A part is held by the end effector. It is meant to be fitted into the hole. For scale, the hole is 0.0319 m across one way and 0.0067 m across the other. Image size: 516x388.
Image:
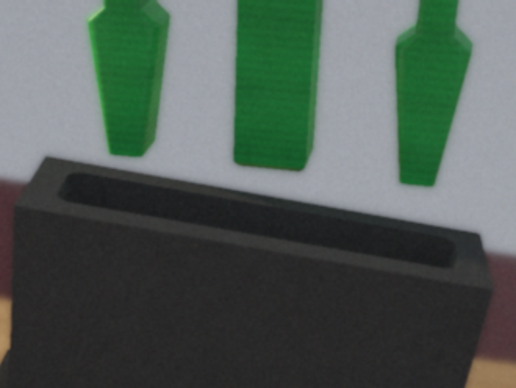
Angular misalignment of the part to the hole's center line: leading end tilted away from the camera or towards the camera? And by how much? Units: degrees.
0 deg

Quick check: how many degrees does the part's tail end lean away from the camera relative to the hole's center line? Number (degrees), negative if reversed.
0

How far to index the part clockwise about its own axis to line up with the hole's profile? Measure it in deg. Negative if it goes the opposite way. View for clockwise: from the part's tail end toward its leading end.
-6

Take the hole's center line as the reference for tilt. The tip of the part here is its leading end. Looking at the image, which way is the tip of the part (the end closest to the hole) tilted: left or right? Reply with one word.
right

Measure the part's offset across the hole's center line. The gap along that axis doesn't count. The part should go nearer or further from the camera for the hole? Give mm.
Nearer, 9 mm.
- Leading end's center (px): (273, 161)
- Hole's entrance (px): (261, 219)
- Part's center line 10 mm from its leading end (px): (279, 35)
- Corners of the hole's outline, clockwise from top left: (70, 170), (453, 238), (459, 271), (53, 199)
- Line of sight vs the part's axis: 72 deg
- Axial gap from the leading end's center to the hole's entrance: 2 mm
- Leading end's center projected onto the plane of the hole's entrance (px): (270, 181)
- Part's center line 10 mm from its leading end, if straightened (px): (293, 37)
